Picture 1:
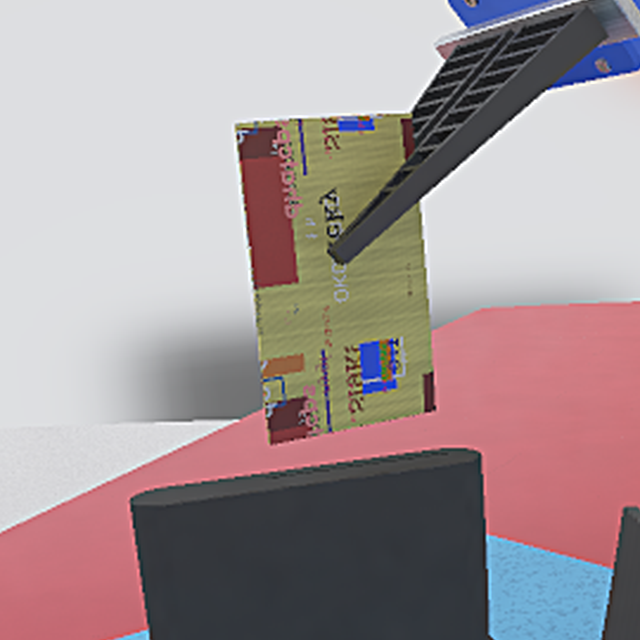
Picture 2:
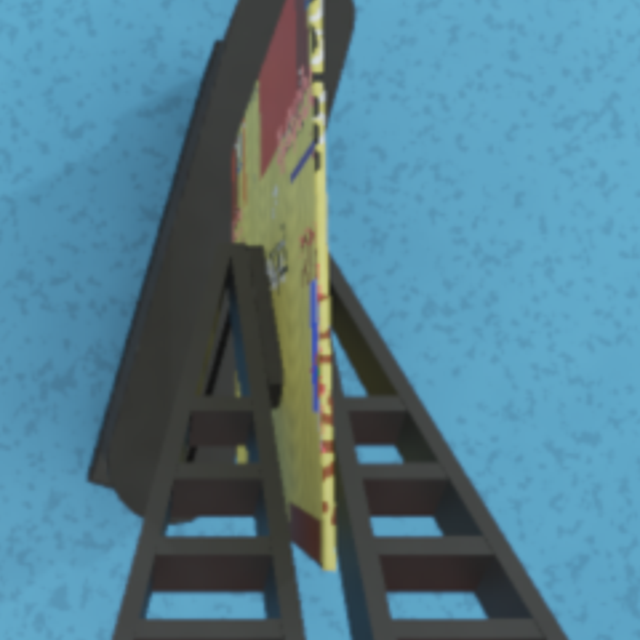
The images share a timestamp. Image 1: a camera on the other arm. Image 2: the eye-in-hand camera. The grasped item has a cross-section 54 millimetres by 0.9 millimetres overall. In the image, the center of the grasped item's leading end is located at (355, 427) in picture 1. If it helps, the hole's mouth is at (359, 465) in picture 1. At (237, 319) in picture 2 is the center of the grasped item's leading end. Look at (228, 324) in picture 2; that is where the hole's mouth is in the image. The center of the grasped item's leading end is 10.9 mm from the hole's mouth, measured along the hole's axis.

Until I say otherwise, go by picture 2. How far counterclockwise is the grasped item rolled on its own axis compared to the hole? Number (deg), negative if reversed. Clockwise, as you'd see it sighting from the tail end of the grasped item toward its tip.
+16.5

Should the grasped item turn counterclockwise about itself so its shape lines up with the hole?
No

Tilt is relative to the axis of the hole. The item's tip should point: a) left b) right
a

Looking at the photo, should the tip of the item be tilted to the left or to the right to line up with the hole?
To the left.
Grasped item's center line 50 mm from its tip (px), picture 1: (340, 248)
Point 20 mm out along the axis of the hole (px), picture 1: (353, 395)
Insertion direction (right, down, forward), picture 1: [0.13, 0.96, 0.24]
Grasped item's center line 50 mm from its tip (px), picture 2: (273, 287)
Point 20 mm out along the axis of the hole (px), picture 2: (244, 315)
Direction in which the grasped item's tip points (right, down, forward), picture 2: [0.05, 0.12, 0.99]
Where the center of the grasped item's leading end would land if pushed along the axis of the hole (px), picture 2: (228, 324)
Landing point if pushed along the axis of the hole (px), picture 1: (359, 465)

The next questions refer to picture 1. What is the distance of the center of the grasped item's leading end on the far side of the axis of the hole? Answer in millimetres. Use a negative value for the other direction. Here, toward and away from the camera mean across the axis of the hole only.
+0.1
